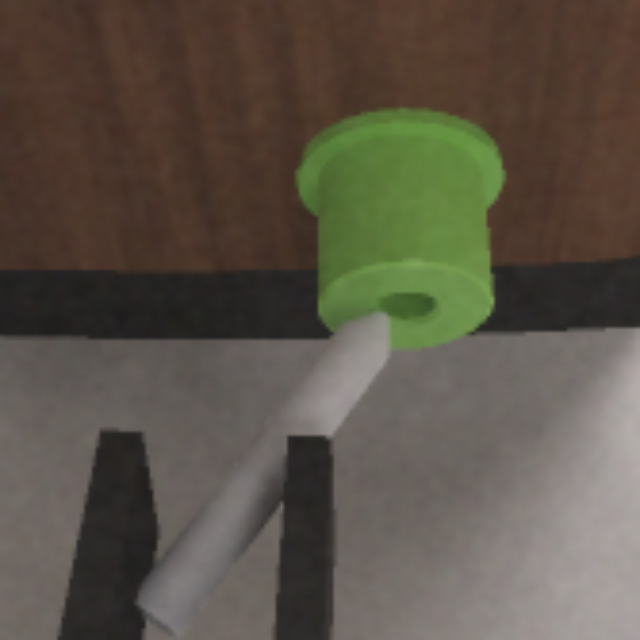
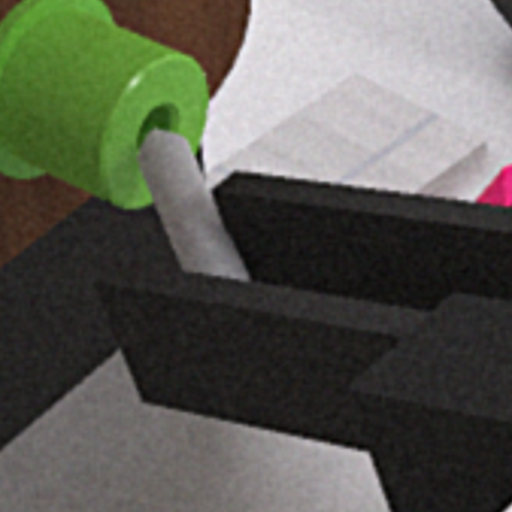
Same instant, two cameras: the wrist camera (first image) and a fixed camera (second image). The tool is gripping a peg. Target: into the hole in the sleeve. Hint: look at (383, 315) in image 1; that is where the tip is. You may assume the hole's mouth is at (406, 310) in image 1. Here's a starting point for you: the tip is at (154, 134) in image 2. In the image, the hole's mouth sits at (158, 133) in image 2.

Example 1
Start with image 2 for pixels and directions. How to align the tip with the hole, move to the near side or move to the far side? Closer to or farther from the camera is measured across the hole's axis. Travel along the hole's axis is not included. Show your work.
Image 2: tip at (154, 134), hole at (158, 133)
Image 1: tip at (383, 315), hole at (406, 310)
Let g be the gap along the axis, d the offset away from image 2's camera, and s the offset downward in image 2
s ≈ 0.3 mm
In image 2 it looks -0.2 mm out along the axis: 0.83 g + 0.55 d = -0.2
In image 1 it looks -2.1 mm across the axis (right is positive): 0.66 d - 0.75 s = -2.1
Solving: g = 1.6 mm, d = -2.8 mm
Answer: far side
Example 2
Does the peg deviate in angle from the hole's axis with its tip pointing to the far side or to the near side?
far side
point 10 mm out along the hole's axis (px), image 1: (409, 406)
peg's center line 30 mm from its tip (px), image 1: (188, 574)
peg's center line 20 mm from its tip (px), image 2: (211, 263)
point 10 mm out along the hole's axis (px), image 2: (236, 168)
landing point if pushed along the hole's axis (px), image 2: (142, 129)
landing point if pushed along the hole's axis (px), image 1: (382, 300)
